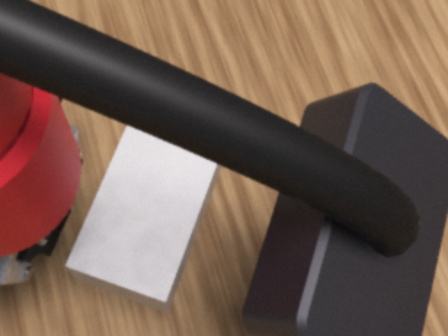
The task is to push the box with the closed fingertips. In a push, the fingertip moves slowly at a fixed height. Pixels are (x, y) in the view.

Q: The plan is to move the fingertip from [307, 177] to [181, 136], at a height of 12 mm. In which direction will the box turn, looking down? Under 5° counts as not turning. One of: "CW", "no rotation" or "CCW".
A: CCW
